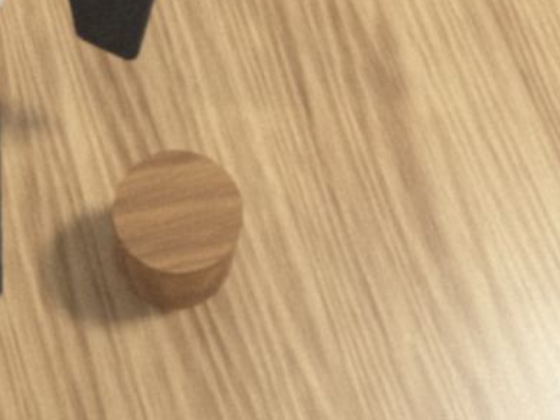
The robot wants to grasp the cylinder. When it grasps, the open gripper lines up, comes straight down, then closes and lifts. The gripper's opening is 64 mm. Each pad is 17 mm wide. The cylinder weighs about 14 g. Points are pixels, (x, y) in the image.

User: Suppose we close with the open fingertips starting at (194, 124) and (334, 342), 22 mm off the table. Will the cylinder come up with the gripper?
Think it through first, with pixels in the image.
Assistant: Way in: clear.
The fingers overlap it by 9 mm from their tips.
They only catch its edge, so the first finger pushes it aside.
Answer: No
